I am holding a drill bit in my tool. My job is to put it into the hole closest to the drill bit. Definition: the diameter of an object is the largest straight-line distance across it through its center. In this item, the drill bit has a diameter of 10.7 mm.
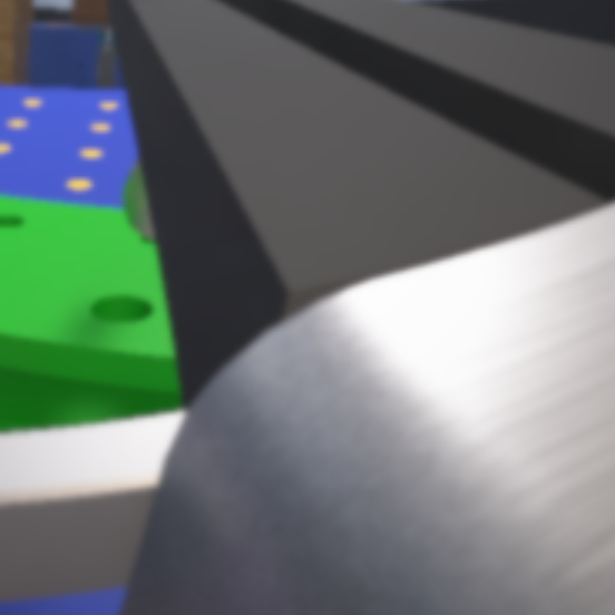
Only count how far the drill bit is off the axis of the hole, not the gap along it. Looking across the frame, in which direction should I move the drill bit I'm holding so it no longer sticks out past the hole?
To the left.

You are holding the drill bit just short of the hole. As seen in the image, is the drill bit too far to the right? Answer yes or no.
Yes

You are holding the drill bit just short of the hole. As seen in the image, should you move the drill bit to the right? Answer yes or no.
No

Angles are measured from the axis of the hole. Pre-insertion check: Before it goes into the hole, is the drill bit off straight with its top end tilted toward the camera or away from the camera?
Its top end is tilted 8° toward the camera.

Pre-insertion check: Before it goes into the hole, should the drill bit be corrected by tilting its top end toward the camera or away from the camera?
Its top end should be tilted 8° away from the camera.

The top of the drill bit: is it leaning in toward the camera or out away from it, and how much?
In toward the camera, 8 degrees

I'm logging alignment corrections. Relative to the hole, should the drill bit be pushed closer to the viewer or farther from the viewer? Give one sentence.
It should be pushed closer to the viewer.

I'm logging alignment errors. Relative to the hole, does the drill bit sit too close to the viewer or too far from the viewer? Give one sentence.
It sits too far from the viewer.

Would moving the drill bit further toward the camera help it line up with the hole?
Yes
